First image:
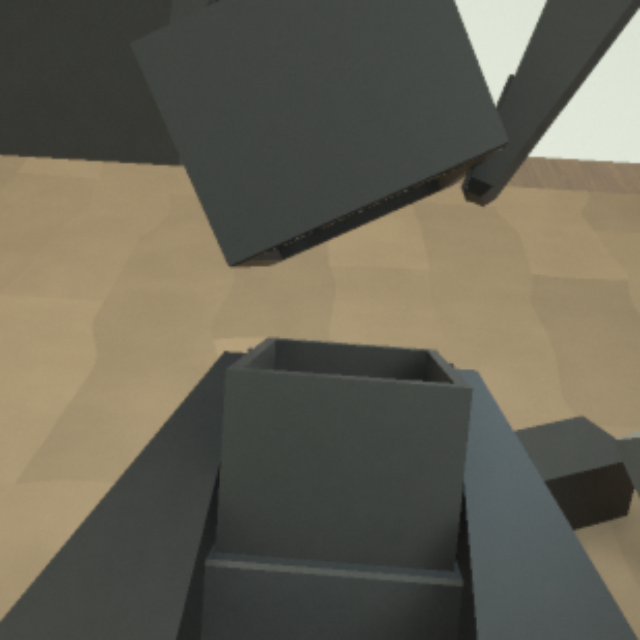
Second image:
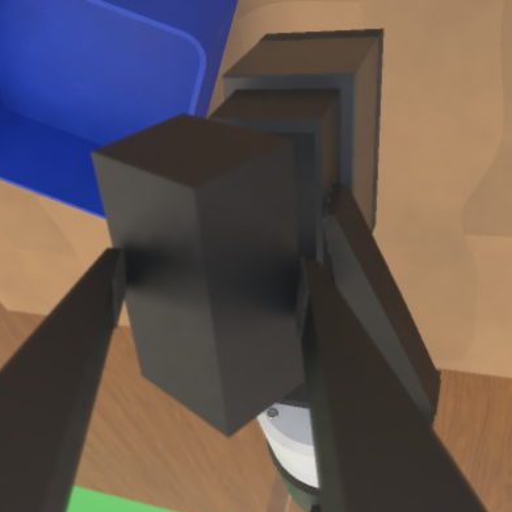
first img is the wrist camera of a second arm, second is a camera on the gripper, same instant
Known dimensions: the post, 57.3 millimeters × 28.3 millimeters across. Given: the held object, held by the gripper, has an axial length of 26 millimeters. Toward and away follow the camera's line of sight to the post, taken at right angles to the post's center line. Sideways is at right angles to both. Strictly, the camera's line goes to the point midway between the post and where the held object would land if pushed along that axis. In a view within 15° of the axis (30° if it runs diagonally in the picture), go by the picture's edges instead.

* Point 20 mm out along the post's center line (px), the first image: (362, 212)
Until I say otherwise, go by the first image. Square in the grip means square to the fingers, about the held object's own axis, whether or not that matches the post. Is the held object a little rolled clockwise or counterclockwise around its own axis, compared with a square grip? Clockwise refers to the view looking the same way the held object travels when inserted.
Counterclockwise
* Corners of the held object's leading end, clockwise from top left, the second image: (184, 112), (294, 139), (304, 381), (214, 329)
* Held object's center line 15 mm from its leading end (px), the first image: (321, 116)
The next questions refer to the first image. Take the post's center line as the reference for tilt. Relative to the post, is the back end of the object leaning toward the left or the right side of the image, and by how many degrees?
Toward the left side, 27.6 degrees
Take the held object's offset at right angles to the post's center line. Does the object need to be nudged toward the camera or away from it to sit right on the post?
Toward it
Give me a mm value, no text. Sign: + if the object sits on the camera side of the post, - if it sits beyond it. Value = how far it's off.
-2.9
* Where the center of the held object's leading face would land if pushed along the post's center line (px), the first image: (352, 356)
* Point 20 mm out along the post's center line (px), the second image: (245, 263)
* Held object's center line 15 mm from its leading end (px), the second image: (200, 279)
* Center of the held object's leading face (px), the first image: (363, 218)
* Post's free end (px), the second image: (269, 224)
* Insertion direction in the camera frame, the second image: [0.38, -0.57, 0.73]
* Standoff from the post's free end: 19.3 mm
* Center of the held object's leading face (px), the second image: (246, 252)
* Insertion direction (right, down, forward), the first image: [-0.07, 0.98, 0.19]
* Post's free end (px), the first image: (350, 357)
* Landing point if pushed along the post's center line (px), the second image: (269, 215)
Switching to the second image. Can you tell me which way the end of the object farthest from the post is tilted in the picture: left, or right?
Left
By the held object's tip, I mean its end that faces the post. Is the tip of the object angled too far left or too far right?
Too far right
